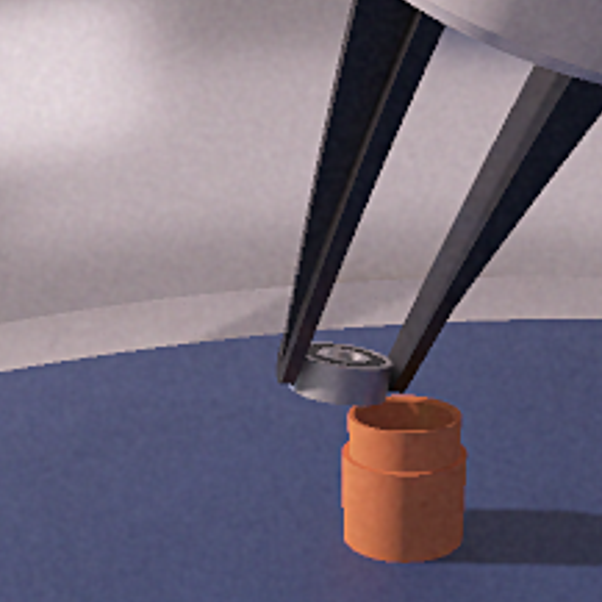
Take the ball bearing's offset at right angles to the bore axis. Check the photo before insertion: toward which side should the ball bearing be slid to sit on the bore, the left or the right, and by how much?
The right, 19.0 mm
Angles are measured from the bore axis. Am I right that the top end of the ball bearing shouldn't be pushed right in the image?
Yes
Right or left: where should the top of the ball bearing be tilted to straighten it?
left
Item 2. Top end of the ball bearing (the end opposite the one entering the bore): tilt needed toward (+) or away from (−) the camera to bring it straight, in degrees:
2.8°
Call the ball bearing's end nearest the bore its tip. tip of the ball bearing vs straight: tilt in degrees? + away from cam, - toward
-2.8°
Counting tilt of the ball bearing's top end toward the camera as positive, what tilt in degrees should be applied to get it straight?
2.8°
